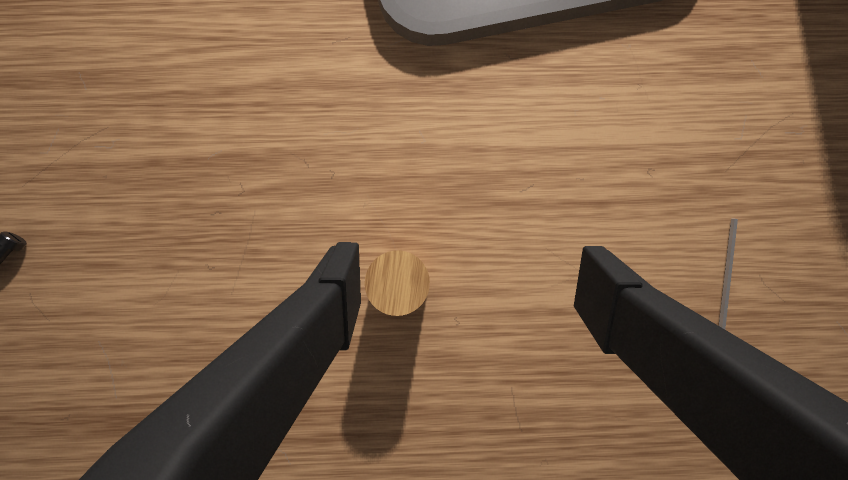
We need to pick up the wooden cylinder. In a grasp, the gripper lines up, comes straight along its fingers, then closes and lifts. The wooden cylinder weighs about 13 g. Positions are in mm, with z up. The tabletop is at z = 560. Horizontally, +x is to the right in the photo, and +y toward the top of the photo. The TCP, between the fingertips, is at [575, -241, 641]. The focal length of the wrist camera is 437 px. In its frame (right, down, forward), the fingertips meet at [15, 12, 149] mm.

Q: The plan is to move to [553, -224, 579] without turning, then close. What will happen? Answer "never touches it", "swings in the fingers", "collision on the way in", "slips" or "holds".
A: holds
